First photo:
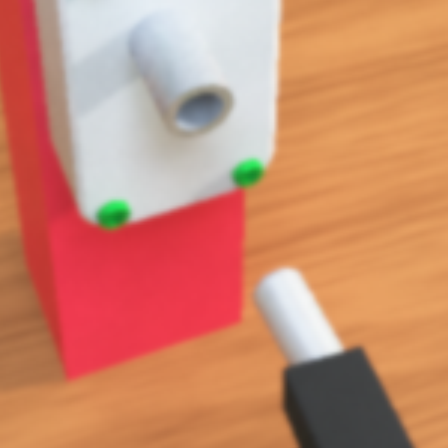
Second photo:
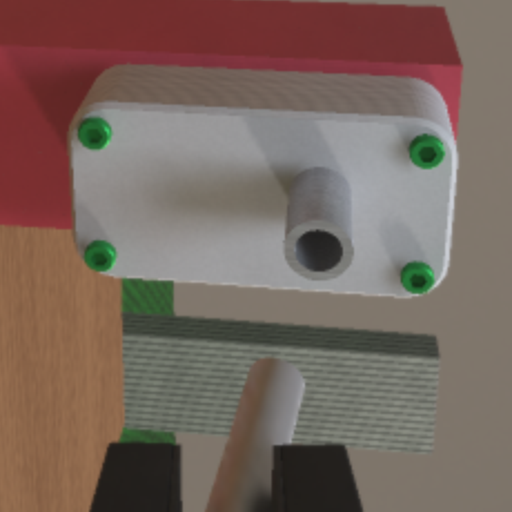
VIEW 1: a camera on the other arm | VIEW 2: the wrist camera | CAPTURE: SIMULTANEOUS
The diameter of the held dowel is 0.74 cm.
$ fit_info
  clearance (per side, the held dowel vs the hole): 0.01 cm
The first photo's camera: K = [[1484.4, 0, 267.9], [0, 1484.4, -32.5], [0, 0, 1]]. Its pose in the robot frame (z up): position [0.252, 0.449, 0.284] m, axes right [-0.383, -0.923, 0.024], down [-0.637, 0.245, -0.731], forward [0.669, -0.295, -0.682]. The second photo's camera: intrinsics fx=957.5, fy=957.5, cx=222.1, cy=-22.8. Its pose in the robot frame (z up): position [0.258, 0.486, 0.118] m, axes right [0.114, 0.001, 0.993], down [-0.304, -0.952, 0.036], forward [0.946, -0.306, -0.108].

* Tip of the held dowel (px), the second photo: (277, 374)
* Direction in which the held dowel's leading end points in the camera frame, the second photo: [0.26, -0.39, 0.88]
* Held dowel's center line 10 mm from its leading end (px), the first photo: (307, 342)
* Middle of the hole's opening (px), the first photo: (199, 111)
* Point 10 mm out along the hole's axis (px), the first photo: (224, 160)
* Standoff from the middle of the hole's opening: 28.8 mm
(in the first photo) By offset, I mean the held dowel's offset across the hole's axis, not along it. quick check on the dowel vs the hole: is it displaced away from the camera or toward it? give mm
away from the camera, 4.5 mm
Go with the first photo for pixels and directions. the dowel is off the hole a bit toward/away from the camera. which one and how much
away, 4.5 mm
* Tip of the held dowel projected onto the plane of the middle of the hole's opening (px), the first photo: (198, 132)
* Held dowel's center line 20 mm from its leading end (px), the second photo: (240, 509)
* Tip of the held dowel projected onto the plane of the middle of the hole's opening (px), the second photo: (288, 248)
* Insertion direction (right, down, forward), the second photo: [0.11, -0.30, 0.95]
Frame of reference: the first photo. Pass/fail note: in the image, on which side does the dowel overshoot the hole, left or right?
Left
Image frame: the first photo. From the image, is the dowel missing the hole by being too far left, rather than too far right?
Yes
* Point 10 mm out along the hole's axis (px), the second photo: (317, 289)
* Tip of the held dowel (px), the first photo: (272, 281)
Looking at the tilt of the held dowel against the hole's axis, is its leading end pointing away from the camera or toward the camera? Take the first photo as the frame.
Toward
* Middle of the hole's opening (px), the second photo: (318, 250)
